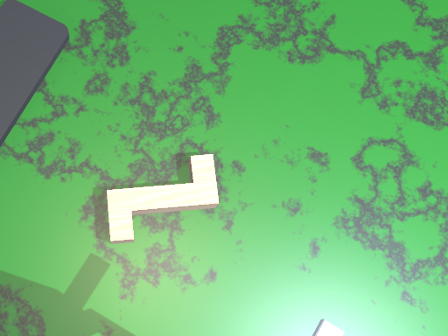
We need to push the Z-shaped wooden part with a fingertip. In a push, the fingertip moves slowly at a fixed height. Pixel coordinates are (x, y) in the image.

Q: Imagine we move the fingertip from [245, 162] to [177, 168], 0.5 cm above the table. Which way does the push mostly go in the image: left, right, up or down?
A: left

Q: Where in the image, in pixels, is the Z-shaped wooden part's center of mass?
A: [162, 199]

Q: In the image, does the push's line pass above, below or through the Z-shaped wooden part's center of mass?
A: Above it

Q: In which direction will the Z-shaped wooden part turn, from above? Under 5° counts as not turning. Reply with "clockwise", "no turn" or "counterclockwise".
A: counterclockwise
